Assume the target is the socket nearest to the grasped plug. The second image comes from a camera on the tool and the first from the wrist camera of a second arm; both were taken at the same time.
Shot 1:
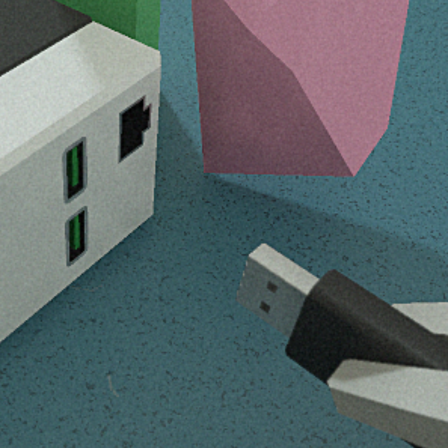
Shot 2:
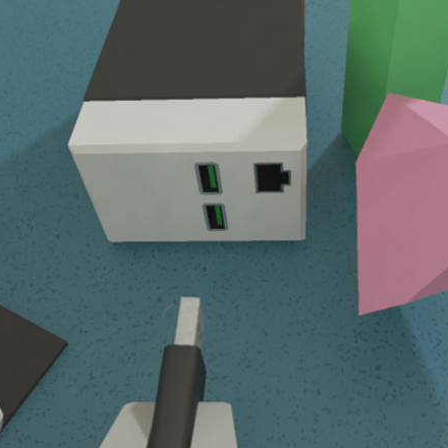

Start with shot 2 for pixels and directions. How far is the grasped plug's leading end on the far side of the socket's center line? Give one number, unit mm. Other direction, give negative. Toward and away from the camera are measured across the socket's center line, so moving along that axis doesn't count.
0.0
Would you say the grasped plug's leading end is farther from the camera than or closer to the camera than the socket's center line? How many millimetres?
0.0 mm
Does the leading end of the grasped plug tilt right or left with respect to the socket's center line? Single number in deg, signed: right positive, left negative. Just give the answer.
0.6
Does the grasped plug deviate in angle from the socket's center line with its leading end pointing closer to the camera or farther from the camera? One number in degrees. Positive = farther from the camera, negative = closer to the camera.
-4.9
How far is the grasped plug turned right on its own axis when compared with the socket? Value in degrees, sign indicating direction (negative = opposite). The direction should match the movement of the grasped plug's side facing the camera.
2.5
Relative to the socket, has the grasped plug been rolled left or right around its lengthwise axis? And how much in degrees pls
Right, 2.5°
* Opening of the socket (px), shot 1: [75, 170]
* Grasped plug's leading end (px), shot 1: [248, 271]
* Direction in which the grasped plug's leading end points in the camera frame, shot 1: [-0.73, -0.51, 0.46]
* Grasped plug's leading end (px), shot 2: [193, 307]
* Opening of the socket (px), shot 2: [208, 178]
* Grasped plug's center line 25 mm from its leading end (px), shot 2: [178, 420]
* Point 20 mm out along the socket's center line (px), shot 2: [201, 236]
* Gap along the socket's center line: 40.7 mm
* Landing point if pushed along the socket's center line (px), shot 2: [208, 178]
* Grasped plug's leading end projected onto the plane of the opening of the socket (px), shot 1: [74, 170]
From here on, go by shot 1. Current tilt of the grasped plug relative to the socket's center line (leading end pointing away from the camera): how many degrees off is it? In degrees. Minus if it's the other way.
-2.6
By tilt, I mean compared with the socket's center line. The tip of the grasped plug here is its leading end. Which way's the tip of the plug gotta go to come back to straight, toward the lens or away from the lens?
Away
